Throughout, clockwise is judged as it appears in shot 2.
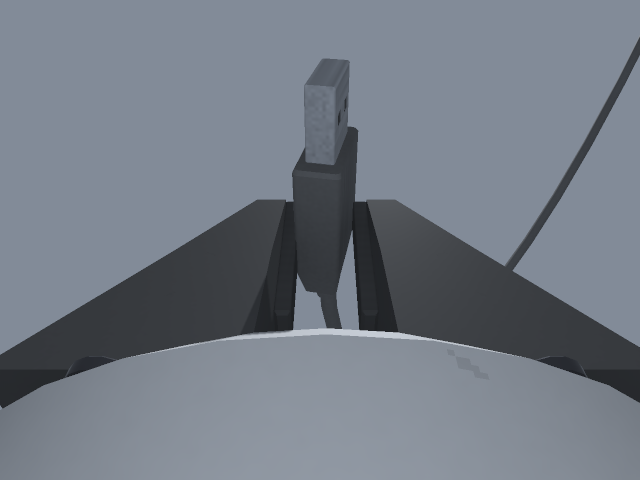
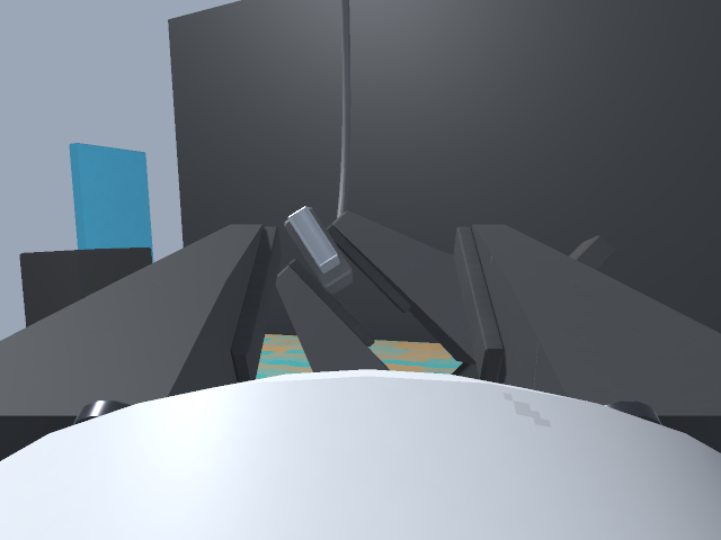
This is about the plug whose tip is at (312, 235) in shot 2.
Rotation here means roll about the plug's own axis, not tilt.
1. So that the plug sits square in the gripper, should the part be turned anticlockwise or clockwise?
anticlockwise
